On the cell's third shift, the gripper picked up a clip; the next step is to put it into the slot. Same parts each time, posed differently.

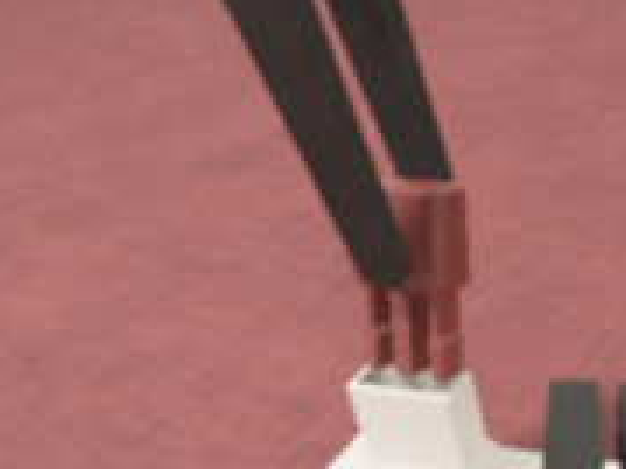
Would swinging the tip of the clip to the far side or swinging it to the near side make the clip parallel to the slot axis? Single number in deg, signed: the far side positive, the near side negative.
14

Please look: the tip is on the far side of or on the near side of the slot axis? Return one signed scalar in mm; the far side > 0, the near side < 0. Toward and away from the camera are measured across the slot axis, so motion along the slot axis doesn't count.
-2

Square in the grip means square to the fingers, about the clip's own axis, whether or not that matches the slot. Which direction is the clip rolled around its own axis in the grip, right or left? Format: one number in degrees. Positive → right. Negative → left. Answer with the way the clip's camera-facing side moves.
-7
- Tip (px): (415, 371)
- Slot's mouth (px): (408, 378)
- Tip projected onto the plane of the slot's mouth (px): (418, 379)
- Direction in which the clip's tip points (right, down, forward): [0.04, 0.96, 0.27]

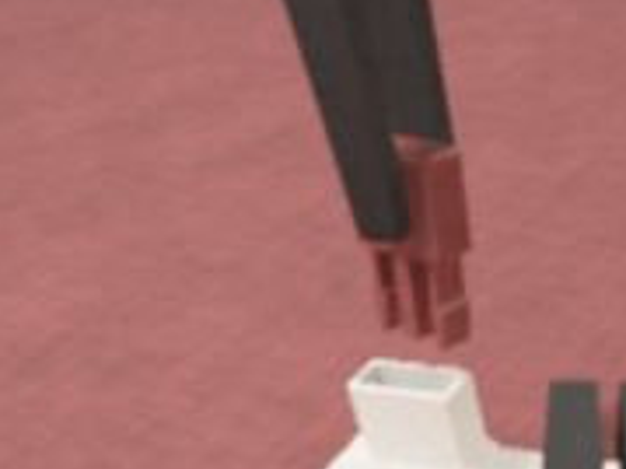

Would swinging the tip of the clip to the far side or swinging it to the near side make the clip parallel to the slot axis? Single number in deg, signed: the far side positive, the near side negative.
6

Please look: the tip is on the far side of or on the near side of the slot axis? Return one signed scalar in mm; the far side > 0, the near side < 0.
-4

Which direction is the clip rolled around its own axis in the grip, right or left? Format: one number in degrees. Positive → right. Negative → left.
-16
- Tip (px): (425, 333)
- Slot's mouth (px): (408, 378)
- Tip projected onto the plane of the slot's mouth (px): (437, 380)
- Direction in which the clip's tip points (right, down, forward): [0.10, 0.91, 0.41]

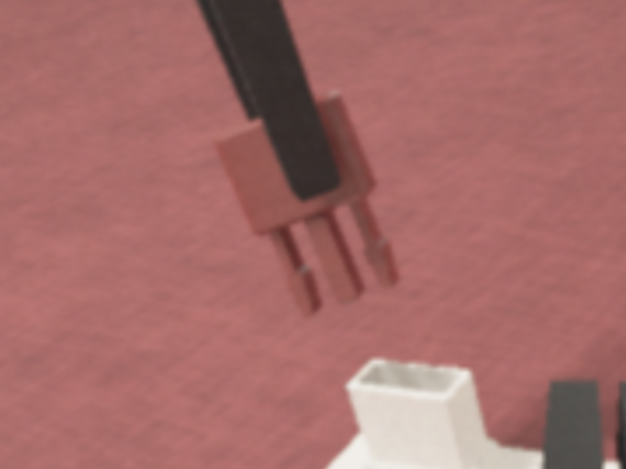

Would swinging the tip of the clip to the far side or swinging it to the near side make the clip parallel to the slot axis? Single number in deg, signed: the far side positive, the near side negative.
17

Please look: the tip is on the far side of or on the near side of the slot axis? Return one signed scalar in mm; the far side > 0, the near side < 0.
2

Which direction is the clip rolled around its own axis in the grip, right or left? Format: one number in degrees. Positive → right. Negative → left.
-25
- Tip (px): (352, 298)
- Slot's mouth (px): (408, 378)
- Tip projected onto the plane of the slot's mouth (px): (376, 382)
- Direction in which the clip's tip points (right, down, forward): [0.35, 0.90, 0.25]

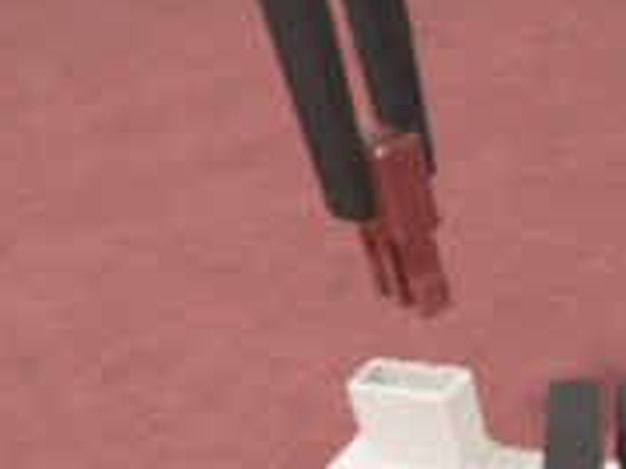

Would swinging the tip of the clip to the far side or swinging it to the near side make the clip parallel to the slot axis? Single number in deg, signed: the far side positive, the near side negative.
1

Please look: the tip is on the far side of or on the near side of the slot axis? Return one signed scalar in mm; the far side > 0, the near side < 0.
15

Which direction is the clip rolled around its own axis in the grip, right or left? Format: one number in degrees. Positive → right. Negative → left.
-14
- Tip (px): (414, 301)
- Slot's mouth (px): (408, 378)
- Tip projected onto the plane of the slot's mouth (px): (424, 338)
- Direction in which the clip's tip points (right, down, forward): [0.21, 0.84, 0.49]

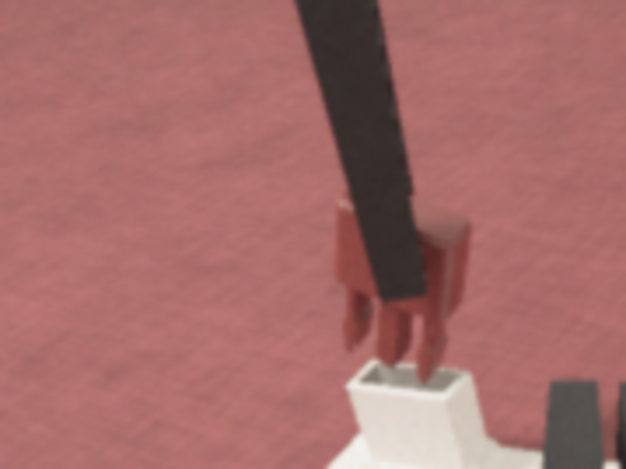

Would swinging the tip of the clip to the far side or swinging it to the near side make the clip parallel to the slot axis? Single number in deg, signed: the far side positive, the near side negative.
-17

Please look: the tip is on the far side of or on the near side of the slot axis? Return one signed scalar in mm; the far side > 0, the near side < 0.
4

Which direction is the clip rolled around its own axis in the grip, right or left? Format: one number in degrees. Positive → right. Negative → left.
-30
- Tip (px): (393, 356)
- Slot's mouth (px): (408, 378)
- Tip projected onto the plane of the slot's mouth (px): (397, 372)
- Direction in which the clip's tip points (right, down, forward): [-0.13, 0.71, 0.69]
